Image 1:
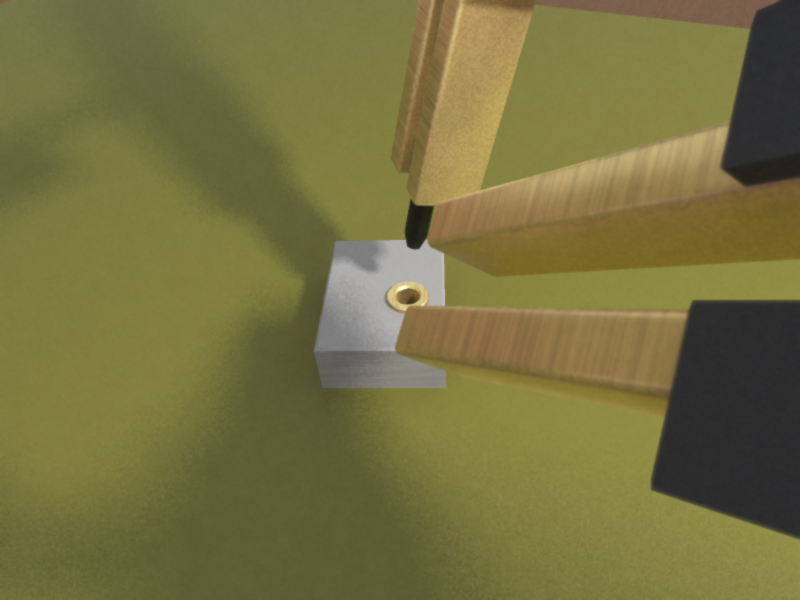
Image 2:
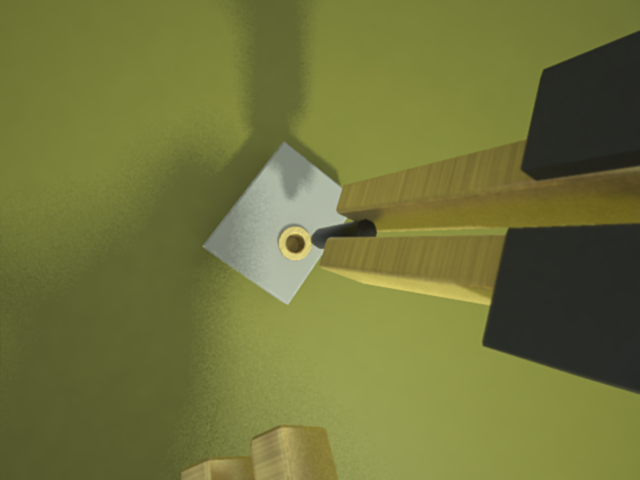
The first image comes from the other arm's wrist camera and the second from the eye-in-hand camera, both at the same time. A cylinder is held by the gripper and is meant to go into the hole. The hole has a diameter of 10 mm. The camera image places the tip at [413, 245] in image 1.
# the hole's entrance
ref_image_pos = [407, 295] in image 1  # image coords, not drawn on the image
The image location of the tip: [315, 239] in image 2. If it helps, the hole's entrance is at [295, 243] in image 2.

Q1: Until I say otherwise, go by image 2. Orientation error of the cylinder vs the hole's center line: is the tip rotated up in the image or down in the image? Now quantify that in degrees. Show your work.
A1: Tip at [315, 239]
30 mm back along its center line: [355, 233]
If it were straight, that would be at [336, 233]
The difference has a component of 1.0 px up in the image
At about 2.66 px/mm, that's 1.0 / 2.66 = 0.4 mm
Its rear end leans asin(0.4 / 30) = 1° that way, so its tip points down in the image
Final answer: 1 degree down
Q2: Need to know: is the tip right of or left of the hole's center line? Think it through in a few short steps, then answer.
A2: Tip at [315, 239], hole at [295, 243]
Gap along the axis ≈ 24.2 mm
Pushed straight in, it lands at [303, 243]
Its miss has a component of 7.6 px right
Scale that way ≈ 1.92 px/mm
Offset = 7.6 / 1.92 = 4.0 mm
Final answer: right
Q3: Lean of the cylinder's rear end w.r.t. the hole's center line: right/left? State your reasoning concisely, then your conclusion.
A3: Tip at [315, 239]
30 mm back along its center line: [355, 233]
If it were straight, that would be at [336, 233]
The difference has a component of 19.7 px right
At about 2.52 px/mm, that's 19.7 / 2.52 = 7.8 mm
Its rear end leans asin(7.8 / 30) = 15° that way, so its tip points left
Final answer: right
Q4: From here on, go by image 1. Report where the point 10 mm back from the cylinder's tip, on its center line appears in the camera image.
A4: [418, 223]
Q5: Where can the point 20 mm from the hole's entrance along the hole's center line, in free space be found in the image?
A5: [405, 258]
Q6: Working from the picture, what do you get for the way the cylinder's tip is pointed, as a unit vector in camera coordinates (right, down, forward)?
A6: [-0.16, 0.81, 0.57]
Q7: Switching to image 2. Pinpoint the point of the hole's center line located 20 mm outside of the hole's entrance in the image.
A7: [304, 240]
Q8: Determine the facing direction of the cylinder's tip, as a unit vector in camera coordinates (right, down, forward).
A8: [-0.52, 0.08, 0.85]
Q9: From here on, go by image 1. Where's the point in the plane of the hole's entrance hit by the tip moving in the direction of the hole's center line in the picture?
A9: [415, 291]
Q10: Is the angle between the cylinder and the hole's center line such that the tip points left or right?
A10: left
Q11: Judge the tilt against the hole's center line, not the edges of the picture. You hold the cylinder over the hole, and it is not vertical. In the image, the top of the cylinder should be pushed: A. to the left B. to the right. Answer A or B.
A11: A
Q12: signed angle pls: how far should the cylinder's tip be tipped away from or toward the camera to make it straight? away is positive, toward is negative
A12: +9°
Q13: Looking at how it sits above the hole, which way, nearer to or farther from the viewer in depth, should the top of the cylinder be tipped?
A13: Toward the viewer
